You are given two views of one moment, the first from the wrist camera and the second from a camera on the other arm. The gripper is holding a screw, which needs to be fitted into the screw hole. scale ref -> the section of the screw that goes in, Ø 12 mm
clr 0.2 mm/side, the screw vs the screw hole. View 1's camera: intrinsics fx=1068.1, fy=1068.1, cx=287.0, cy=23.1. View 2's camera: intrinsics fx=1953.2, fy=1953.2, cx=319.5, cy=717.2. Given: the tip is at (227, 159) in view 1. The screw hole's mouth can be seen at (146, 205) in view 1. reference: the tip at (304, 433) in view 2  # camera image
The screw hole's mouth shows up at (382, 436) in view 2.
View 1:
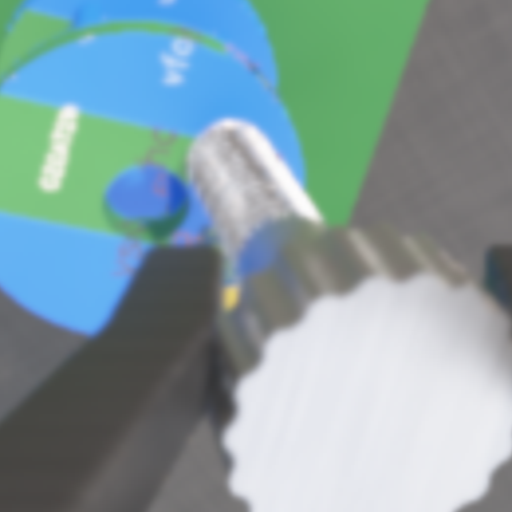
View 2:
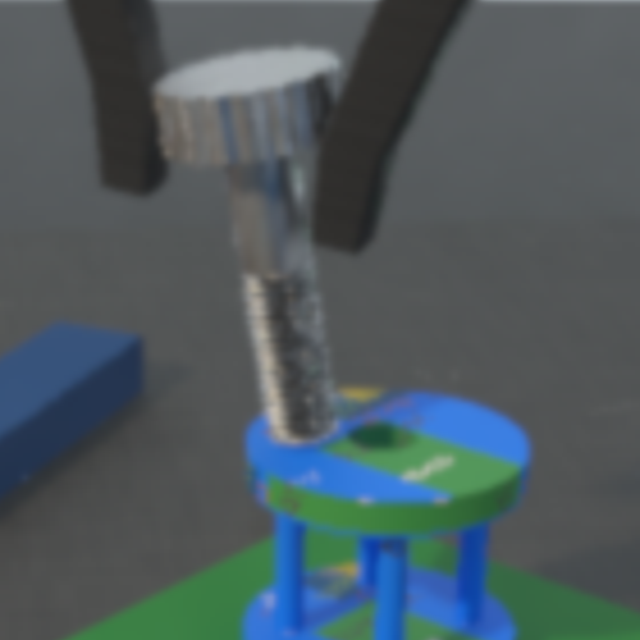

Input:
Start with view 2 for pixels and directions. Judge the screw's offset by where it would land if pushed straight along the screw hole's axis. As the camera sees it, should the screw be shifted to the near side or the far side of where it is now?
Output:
the far side
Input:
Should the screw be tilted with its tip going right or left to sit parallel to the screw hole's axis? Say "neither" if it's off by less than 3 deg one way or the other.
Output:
Left
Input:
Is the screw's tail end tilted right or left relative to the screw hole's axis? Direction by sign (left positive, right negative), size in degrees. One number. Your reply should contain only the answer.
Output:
10
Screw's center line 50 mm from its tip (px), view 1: (345, 356)
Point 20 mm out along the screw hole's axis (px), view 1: (146, 284)
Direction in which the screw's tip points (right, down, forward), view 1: [-0.28, -0.27, 0.92]
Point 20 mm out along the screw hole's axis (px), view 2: (387, 323)
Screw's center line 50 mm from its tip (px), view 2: (255, 138)
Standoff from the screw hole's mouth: 1.1 mm
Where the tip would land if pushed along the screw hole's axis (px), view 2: (304, 439)
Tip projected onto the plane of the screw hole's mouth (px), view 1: (227, 155)
